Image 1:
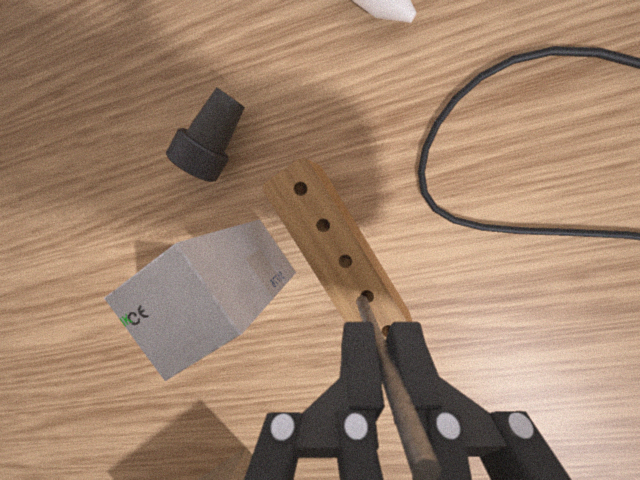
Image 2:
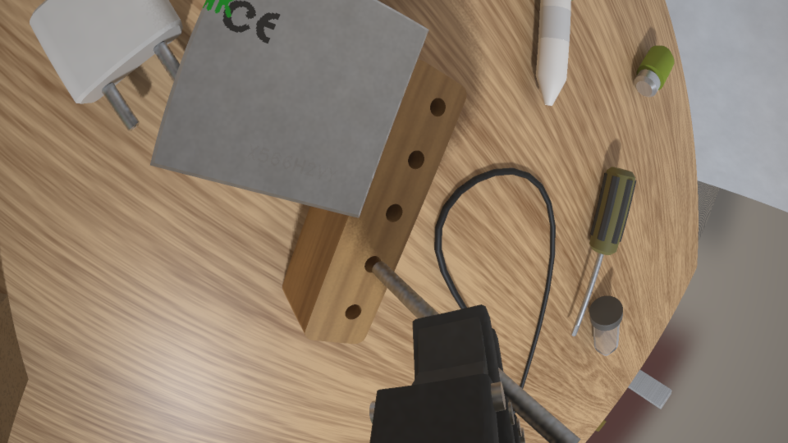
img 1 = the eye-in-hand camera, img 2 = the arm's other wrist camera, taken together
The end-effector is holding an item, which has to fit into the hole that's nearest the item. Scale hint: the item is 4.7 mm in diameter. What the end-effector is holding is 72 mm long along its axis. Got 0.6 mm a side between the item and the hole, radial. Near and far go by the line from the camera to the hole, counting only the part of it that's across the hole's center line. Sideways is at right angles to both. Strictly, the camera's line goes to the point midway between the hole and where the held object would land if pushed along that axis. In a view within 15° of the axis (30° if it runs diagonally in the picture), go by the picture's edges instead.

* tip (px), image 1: x=361, y=301

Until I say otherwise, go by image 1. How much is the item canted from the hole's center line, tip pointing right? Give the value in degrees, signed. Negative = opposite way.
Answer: -10

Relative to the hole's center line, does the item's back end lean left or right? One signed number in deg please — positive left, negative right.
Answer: -10
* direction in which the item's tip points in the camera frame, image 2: [-0.55, -0.42, 0.72]
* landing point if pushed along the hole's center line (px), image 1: x=362, y=295
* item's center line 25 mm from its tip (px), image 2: x=431, y=318
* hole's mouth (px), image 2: x=373, y=264
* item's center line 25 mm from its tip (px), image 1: x=373, y=331

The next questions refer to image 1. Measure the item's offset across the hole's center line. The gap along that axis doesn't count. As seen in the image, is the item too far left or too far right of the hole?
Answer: Too far left
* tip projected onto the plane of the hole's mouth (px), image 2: x=370, y=260
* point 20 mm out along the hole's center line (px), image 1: x=366, y=317
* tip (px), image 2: x=378, y=268
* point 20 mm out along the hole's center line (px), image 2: x=405, y=295
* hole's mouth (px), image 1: x=367, y=296

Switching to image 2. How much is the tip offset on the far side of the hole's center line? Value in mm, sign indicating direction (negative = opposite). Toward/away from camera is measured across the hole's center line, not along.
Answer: -2.0
